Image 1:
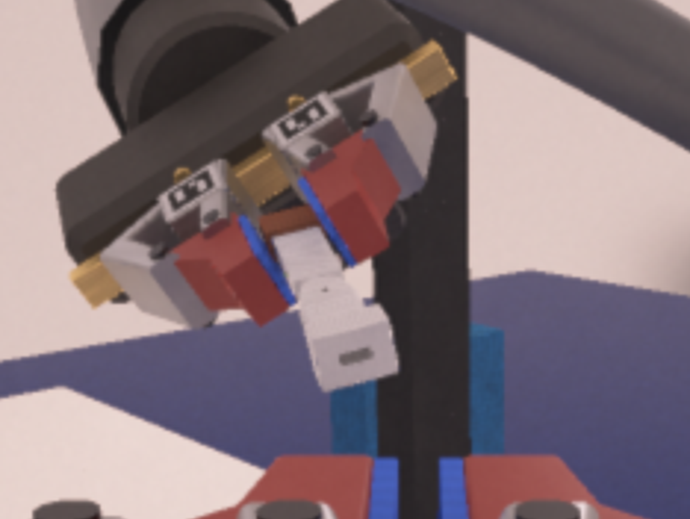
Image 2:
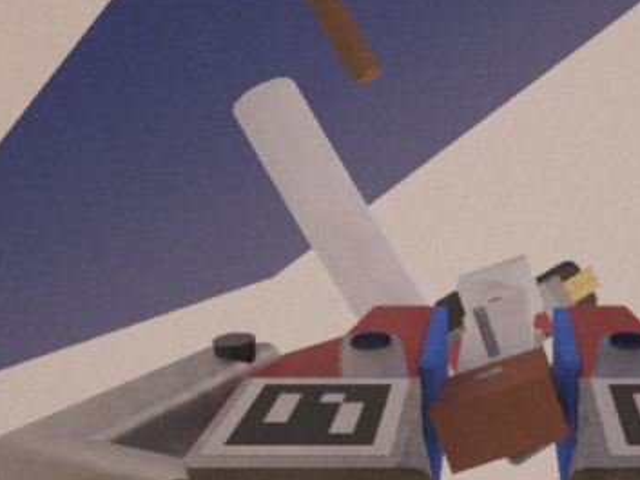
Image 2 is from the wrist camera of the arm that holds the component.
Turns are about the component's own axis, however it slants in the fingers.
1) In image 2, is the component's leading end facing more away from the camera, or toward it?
Away
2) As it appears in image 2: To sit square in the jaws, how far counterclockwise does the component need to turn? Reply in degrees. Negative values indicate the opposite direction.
-19
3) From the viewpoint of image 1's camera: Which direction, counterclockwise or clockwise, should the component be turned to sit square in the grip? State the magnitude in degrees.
Counterclockwise, 19 degrees
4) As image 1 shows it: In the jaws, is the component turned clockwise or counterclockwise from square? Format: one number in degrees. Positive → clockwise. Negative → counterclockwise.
19
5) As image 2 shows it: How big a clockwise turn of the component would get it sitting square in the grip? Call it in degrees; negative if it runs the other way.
19
